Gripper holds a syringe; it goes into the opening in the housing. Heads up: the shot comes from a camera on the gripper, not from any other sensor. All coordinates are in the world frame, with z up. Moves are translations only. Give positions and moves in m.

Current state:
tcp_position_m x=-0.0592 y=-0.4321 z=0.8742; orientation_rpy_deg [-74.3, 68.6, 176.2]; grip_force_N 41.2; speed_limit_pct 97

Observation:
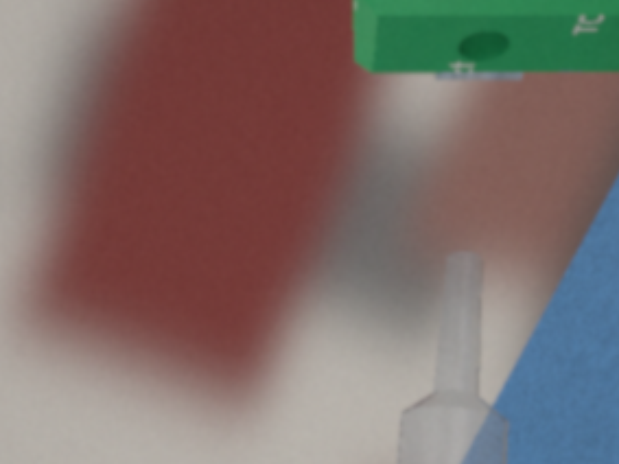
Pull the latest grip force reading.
41.2 N
